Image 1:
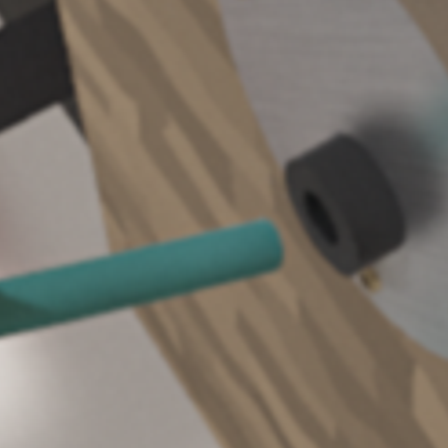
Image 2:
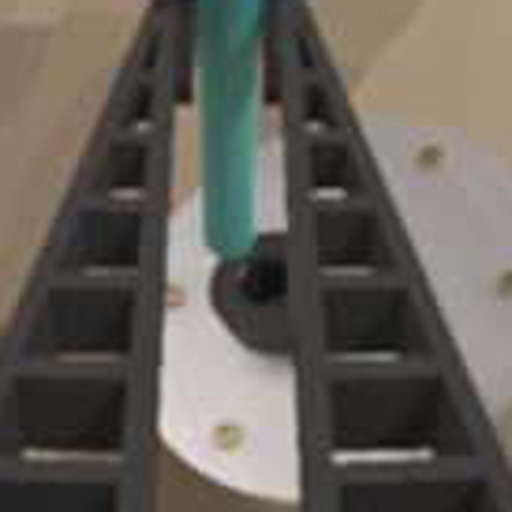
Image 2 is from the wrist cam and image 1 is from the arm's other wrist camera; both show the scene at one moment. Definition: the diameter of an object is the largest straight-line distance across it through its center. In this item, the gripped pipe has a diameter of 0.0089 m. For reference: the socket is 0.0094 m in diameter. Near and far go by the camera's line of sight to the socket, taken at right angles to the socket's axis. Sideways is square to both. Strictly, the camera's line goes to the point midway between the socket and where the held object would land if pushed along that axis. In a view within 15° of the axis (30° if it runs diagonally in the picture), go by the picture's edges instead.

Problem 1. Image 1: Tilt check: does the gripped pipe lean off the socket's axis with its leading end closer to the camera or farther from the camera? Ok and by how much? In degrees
14 degrees farther
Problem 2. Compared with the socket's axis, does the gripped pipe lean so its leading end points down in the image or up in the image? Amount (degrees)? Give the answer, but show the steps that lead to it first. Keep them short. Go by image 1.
Leading end at (269, 245)
30 mm back along its center line: (99, 286)
If it were straight, that would be at (105, 335)
The difference has a component of 45.8 px up in the image
At about 6.48 px/mm, that's 45.8 / 6.48 = 7.1 mm
Its tail end leans asin(7.1 / 30) = 14° that way, so its leading end points down in the image
Answer: 14 degrees down
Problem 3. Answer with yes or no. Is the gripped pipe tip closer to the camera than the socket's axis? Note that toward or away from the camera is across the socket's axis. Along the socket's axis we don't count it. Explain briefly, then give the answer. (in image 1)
Image 1: leading end at (269, 245), socket at (320, 218)
Image 2: leading end at (227, 237), socket at (263, 280)
Let g be the gap along the axis, d the offset away from image 1's camera, and s the offset downward in image 1
s ≈ -0.3 mm
In image 1 it looks 9.2 mm out along the axis: 0.95 g + 0.31 d = 9.2
In image 2 it looks 9.8 mm out along the axis: 0.58 g + 0.8 d - 0.17 s = 9.8
Solving: g = 7.5 mm, d = 6.8 mm
Answer: no
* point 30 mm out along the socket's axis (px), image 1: (155, 311)
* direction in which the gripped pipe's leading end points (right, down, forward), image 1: [0.95, -0.18, 0.25]
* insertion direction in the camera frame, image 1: [0.89, -0.46, 0.06]
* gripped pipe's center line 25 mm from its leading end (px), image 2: (227, 158)
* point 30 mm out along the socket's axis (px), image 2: (203, 189)
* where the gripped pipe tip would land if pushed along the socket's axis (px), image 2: (242, 258)
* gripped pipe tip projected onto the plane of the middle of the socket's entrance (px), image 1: (307, 223)
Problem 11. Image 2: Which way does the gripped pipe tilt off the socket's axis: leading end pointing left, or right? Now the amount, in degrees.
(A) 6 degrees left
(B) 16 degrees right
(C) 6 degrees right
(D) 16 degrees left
D
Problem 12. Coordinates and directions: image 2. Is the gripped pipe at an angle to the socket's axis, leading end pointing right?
no
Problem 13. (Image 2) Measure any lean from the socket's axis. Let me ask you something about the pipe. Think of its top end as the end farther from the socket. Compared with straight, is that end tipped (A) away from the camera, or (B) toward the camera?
B
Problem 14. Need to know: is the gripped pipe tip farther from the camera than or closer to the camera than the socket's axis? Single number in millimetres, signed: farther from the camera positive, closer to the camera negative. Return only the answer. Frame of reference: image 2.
+6.7
